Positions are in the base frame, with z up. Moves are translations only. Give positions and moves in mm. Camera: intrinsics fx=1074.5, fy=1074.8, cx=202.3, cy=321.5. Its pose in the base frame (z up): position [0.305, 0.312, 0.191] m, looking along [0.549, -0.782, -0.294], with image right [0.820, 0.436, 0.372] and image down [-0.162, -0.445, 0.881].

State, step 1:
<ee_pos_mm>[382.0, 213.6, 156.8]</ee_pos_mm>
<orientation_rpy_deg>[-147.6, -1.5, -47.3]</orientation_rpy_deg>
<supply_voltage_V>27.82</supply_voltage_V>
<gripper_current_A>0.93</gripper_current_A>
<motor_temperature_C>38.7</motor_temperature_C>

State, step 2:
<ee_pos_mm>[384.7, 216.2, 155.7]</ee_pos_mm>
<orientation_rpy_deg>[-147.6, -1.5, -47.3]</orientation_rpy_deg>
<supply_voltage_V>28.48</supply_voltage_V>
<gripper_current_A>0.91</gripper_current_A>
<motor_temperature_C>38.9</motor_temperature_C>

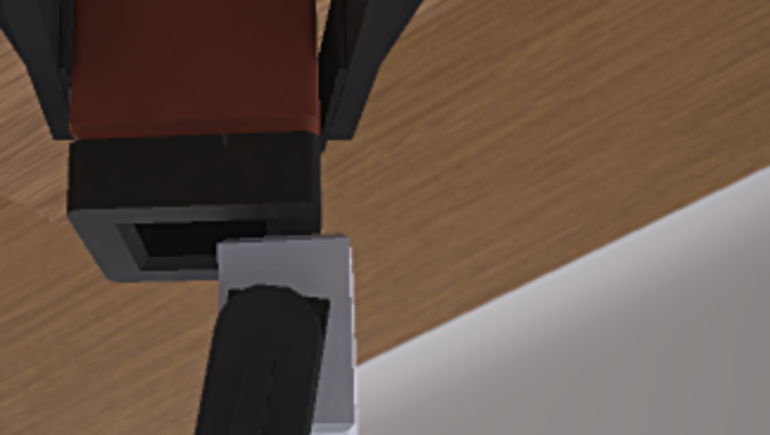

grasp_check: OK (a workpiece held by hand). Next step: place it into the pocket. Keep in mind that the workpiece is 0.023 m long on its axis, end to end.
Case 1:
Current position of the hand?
[384.7, 216.2, 155.7]
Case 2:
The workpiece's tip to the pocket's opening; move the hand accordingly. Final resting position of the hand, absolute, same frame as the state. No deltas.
[377.0, 211.2, 150.7]
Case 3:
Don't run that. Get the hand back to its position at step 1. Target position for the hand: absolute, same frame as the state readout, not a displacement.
[382.0, 213.6, 156.8]
